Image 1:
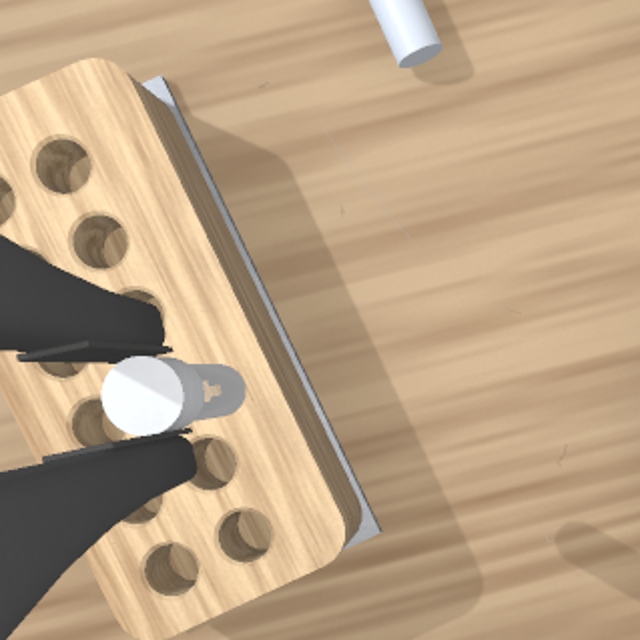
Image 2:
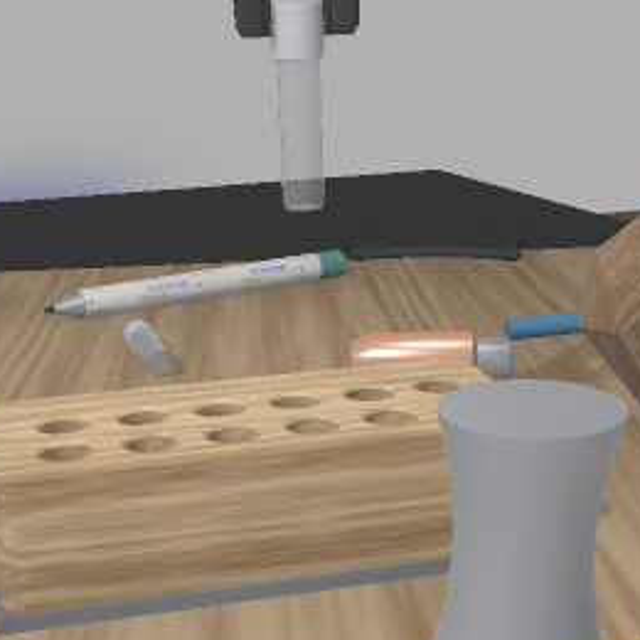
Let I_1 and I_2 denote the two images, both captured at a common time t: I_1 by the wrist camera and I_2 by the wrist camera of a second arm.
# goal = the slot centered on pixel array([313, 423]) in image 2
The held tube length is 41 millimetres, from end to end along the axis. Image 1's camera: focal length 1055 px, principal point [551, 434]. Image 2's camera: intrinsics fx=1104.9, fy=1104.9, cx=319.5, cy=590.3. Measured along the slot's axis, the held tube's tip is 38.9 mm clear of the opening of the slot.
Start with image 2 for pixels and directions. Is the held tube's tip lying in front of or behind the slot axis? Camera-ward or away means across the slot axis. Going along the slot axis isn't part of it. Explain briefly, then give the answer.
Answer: Image 2: tip at [303, 207], slot at [313, 423]
Image 1: tip at [220, 390], slot at [97, 425]
Let g be the gap along the axis, d the offset away from image 2's camera, and s the offset to the right in image 2
s ≈ -0.4 mm
In image 2 it looks 48.9 mm out along the axis: 0.95 g + 0.33 d = 48.9
In image 1 it looks -20.8 mm out along the axis: 0.35 g - 0.93 d - 0.07 s = -20.8
Solving: g = 38.6 mm, d = 36.9 mm
Answer: Behind

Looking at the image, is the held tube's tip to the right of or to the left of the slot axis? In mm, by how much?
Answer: 0.4 mm left
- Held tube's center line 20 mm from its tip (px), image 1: [187, 392]
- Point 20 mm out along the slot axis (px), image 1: [58, 430]
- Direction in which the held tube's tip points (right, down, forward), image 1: [-0.05, -0.06, 1.00]
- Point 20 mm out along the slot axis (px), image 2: [309, 331]
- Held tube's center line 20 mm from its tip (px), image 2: [300, 112]
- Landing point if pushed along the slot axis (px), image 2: [309, 374]
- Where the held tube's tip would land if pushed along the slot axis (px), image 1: [268, 386]

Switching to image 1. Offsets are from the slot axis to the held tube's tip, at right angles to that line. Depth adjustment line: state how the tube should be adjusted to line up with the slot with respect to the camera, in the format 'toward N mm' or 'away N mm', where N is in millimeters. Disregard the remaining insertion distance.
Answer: away 36.8 mm

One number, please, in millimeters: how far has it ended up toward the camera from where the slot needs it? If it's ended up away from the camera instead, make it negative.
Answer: +36.8 mm

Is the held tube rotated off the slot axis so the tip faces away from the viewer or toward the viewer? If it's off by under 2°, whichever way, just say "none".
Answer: none
